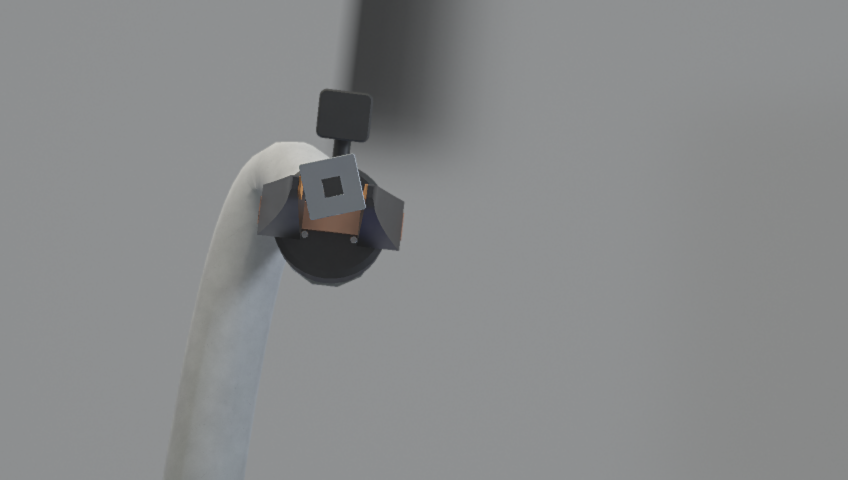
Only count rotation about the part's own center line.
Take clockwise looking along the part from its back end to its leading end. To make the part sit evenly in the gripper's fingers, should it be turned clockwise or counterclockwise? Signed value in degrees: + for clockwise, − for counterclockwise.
-19

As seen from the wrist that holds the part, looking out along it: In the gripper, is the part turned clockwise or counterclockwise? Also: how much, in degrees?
19° clockwise
